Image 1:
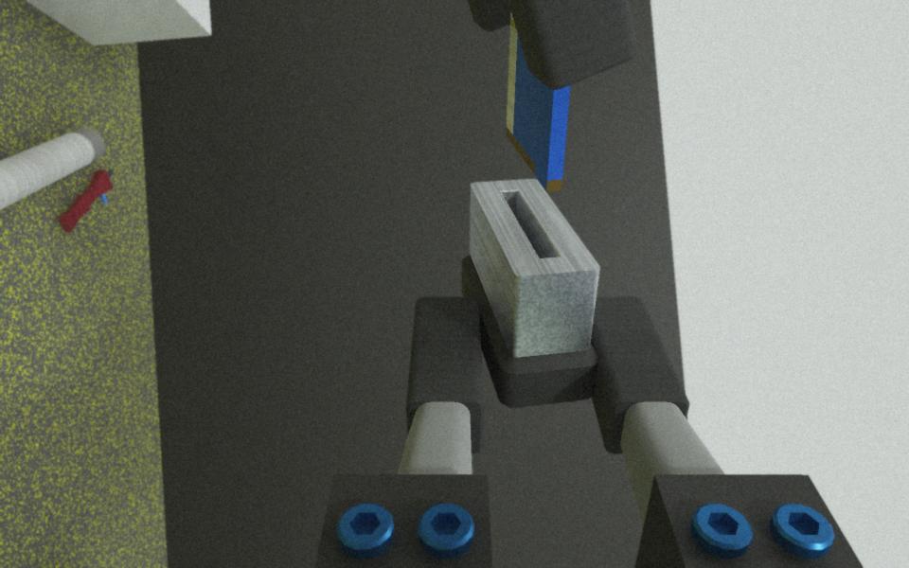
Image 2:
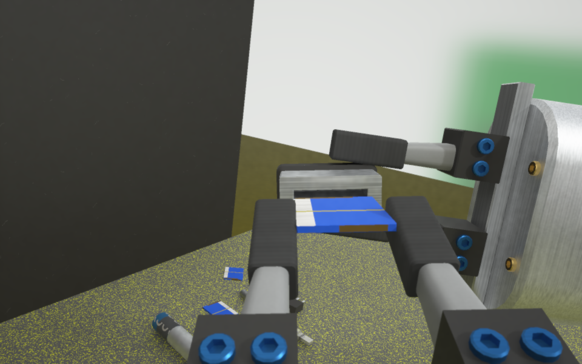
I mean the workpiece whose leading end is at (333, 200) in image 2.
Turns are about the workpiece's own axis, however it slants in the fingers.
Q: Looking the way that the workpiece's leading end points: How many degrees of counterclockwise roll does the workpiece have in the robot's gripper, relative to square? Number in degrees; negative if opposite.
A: 0
